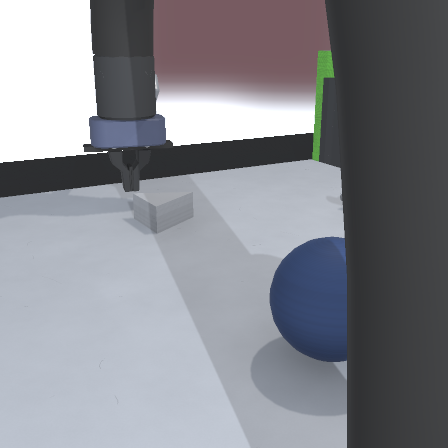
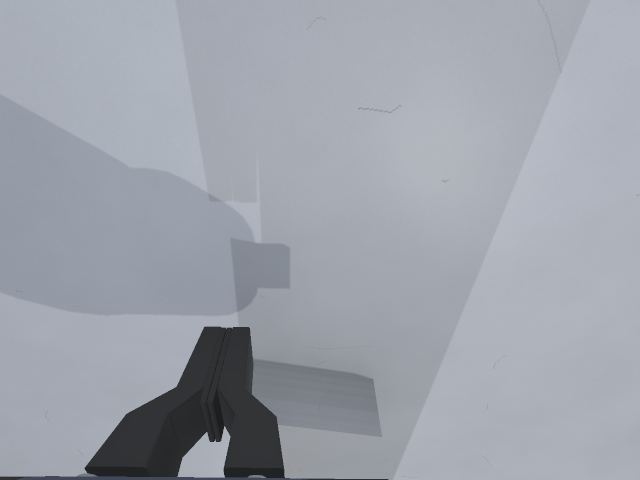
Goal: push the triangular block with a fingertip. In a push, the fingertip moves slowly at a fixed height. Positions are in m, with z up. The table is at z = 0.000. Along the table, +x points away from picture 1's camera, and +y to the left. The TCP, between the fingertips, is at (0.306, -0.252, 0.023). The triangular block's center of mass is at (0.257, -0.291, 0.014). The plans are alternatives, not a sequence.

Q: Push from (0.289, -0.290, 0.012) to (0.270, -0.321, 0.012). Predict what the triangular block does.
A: It slides, and turns clockwise by about 25° (seen from above).

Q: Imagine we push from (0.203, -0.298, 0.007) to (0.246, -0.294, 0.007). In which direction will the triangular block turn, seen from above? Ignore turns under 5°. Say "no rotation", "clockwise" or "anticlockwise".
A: clockwise

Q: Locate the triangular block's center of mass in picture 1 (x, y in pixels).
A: (161, 210)

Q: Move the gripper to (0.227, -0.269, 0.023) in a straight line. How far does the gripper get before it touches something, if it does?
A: About 0.027 m

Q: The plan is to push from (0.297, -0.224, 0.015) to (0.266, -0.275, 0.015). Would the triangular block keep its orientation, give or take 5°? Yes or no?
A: No

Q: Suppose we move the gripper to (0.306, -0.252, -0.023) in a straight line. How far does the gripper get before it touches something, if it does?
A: About 0.023 m
